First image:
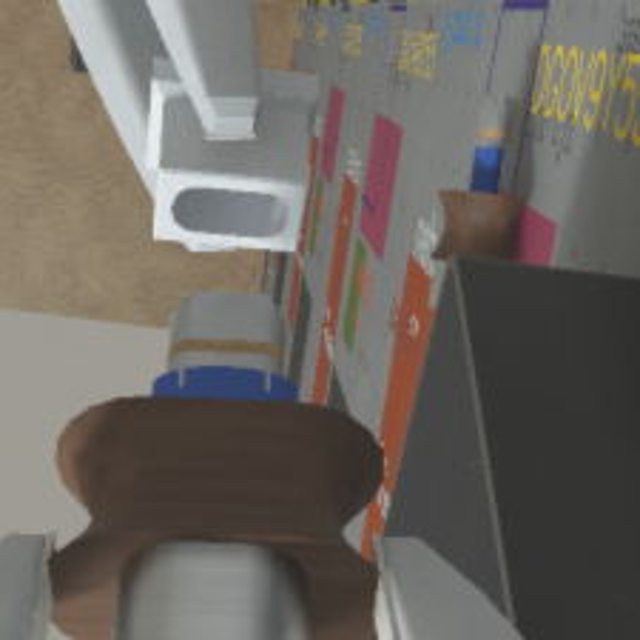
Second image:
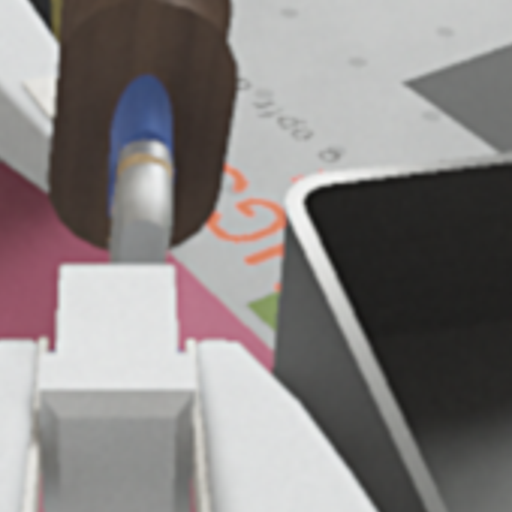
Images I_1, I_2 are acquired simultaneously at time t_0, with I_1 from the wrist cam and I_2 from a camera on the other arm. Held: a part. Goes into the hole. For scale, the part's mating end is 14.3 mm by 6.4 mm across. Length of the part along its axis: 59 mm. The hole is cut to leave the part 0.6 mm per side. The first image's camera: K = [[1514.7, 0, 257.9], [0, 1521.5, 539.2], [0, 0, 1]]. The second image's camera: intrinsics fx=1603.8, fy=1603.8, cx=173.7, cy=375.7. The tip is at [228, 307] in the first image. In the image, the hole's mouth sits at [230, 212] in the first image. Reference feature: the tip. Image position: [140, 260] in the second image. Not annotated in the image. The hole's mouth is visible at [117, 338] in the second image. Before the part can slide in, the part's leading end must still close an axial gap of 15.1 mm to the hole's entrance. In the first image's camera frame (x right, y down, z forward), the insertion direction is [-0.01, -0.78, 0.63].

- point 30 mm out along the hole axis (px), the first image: [229, 376]
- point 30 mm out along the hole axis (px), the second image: [117, 189]
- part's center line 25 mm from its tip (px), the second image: [140, 142]
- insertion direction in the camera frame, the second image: [0.03, 0.63, -0.78]
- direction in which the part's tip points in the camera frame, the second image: [0.01, 0.65, -0.76]
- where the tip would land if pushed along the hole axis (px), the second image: [141, 340]
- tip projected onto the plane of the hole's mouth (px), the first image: [229, 229]
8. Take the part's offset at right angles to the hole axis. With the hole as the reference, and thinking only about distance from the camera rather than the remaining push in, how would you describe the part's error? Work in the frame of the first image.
Further from the camera than the target
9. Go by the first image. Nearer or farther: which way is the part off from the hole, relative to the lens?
Farther
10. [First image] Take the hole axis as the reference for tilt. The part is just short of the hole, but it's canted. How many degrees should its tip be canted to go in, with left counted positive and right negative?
+1.9°
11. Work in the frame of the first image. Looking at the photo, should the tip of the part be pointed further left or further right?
It should be pointed further left.
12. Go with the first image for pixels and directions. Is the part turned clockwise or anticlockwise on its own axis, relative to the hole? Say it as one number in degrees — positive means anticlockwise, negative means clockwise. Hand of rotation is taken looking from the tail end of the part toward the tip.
5.5
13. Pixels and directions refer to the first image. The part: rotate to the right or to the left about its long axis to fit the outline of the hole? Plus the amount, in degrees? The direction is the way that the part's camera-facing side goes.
5.5° right
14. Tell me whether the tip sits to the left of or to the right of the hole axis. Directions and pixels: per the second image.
right
